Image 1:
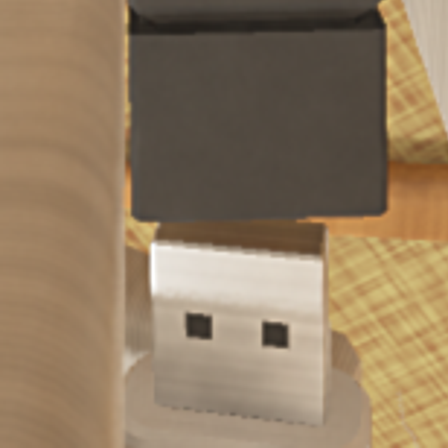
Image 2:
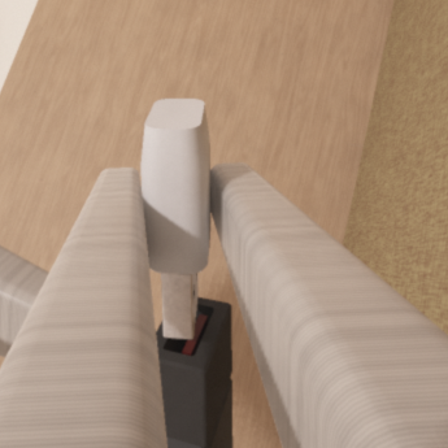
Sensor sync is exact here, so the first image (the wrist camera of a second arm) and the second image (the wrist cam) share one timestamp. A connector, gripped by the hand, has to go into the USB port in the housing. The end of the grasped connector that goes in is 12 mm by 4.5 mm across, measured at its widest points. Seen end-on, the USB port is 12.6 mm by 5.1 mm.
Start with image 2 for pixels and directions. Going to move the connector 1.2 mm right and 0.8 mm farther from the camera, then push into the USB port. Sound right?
Not yet. Turn the connector 12° clockwise, as seen from its rear end. Then make that move, and slide it straight in.
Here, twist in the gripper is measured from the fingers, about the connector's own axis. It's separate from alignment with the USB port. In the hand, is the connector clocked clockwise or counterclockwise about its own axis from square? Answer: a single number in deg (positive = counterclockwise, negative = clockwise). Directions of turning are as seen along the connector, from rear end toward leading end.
-11
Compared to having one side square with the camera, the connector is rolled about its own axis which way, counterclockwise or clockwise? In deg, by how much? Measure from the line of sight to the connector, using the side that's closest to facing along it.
Clockwise, 6°
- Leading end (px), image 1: (240, 231)
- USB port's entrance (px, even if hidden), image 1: (254, 183)
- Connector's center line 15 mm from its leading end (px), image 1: (243, 437)
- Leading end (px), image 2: (181, 314)
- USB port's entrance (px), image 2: (189, 327)
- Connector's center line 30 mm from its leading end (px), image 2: (176, 132)
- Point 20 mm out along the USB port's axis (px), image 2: (187, 211)
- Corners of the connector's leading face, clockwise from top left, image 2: (171, 291), (198, 292), (193, 340), (163, 338)
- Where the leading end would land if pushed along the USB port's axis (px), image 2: (182, 330)
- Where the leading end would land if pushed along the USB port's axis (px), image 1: (239, 191)
